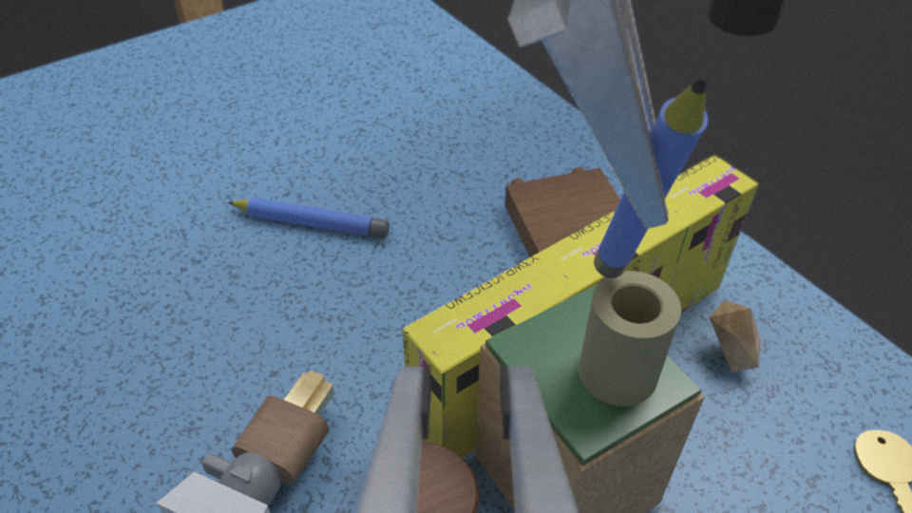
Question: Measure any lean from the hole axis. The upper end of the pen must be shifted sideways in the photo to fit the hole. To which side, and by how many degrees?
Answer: Left, 7°
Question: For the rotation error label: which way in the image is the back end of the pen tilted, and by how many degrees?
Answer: Right, 7°
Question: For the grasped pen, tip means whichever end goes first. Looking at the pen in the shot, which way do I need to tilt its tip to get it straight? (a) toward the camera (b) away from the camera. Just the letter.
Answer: a
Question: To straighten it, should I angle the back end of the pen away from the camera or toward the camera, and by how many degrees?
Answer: Away from the camera, 17 degrees
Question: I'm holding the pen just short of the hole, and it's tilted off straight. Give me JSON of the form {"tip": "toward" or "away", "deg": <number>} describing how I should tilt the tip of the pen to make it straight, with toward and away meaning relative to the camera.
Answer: {"tip": "toward", "deg": 17}
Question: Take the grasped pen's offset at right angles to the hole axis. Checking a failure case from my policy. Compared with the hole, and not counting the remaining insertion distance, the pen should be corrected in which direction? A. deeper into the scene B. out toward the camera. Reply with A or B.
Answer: B
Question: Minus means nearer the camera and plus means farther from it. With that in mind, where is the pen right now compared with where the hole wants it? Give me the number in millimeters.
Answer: +9 mm
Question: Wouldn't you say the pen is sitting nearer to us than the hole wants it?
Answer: No
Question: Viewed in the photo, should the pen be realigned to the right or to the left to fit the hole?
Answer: Right
